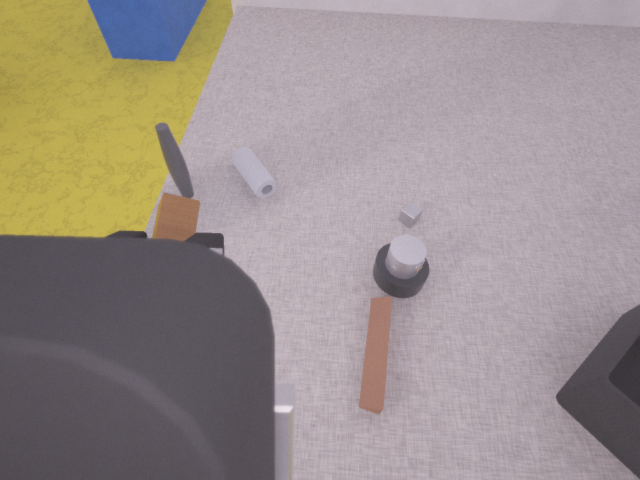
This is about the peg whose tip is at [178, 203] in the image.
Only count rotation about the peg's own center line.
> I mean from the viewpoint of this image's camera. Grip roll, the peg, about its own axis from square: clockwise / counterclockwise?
clockwise
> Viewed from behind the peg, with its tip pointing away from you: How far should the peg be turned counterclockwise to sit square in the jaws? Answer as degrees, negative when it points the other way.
29
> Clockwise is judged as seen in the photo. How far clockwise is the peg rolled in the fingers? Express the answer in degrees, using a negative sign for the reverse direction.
29
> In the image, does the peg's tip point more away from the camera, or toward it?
away
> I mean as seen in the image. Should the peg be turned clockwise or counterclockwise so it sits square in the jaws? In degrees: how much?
29° counterclockwise
